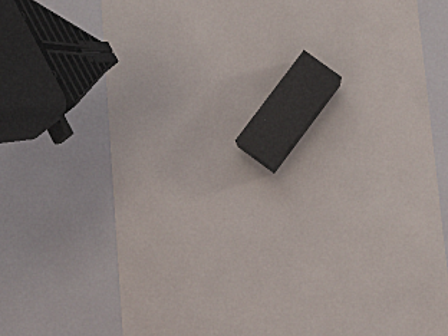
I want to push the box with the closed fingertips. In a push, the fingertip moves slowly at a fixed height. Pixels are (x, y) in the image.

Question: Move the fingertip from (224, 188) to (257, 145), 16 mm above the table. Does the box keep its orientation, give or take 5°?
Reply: Yes.
